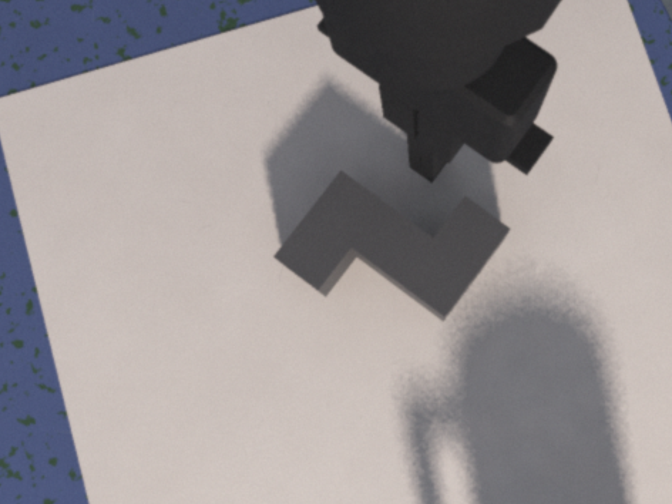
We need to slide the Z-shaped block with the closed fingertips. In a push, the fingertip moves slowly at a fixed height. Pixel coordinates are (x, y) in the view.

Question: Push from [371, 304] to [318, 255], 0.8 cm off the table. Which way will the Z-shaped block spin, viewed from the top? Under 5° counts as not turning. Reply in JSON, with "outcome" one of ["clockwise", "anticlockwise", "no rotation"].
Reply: {"outcome": "clockwise"}
